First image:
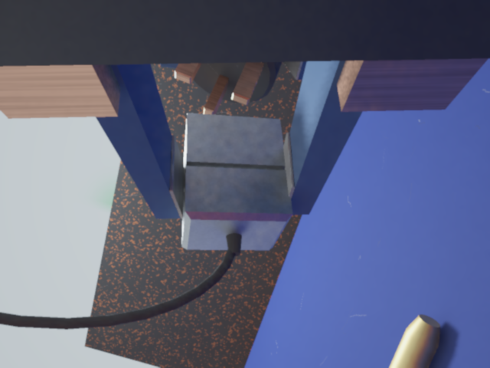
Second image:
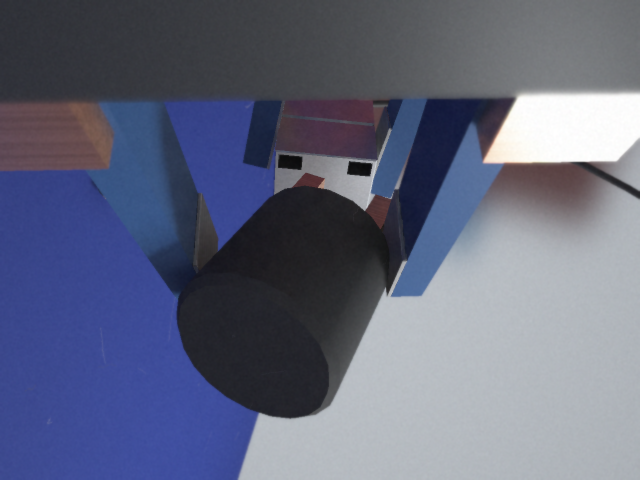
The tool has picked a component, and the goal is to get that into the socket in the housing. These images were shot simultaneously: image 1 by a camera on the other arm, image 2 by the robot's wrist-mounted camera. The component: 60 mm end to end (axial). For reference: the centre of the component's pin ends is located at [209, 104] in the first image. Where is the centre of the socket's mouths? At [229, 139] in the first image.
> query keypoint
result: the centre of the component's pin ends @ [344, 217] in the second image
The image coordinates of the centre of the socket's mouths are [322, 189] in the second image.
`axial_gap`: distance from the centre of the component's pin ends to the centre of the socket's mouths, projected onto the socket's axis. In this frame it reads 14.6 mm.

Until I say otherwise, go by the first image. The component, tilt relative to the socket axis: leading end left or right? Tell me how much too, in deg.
left, 22°

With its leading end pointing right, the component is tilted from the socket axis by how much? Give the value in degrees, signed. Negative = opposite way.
-22
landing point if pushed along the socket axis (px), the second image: [344, 187]
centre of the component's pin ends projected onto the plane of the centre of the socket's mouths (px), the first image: [209, 135]

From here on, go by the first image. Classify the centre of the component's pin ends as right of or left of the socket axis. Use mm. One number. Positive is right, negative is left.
-7.0

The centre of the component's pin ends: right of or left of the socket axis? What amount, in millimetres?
left, 7.0 mm
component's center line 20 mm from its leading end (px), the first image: [226, 67]
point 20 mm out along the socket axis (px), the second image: [320, 231]

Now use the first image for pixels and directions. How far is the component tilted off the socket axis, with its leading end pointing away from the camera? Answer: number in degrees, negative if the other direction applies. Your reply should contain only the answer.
4

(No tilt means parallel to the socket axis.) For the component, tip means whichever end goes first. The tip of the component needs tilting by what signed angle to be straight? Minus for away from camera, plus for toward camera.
+4°
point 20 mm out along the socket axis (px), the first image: [227, 98]
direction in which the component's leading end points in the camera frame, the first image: [-0.32, 0.84, -0.44]
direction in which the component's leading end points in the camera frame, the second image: [0.38, -0.54, 0.76]

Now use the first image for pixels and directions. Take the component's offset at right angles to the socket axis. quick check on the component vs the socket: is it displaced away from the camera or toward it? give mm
toward the camera, 2.6 mm

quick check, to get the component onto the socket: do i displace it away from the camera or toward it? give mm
away from the camera, 2.6 mm
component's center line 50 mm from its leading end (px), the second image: [271, 325]

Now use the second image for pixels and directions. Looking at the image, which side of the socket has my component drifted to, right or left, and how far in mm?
Right, 7.4 mm
